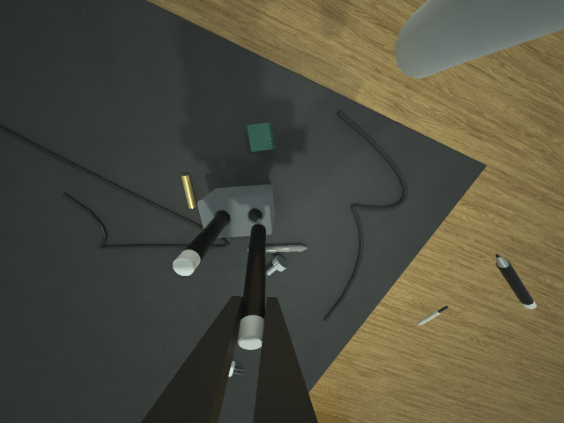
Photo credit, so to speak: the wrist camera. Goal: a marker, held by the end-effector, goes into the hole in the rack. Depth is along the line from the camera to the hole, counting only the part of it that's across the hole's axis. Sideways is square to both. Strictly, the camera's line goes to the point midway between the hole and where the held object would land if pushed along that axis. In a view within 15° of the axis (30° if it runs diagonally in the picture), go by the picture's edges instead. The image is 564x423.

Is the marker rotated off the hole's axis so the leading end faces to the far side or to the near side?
Near side
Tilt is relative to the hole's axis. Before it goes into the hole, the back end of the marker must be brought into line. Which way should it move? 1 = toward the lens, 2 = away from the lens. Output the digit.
1
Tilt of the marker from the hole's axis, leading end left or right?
Left
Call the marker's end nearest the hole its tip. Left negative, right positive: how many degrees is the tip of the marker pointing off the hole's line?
-8.7°
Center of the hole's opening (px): (254, 216)
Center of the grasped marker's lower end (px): (259, 217)
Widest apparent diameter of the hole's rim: 15 px
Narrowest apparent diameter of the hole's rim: 13 px
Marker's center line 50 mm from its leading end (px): (257, 246)
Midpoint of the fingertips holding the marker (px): (255, 303)
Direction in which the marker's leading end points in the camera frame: [-0.06, -0.53, 0.85]
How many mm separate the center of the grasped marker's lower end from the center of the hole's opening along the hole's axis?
Unclear at this size: probably 0 to 11 mm. A closer look would help.
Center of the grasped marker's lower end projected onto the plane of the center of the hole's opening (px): (259, 216)
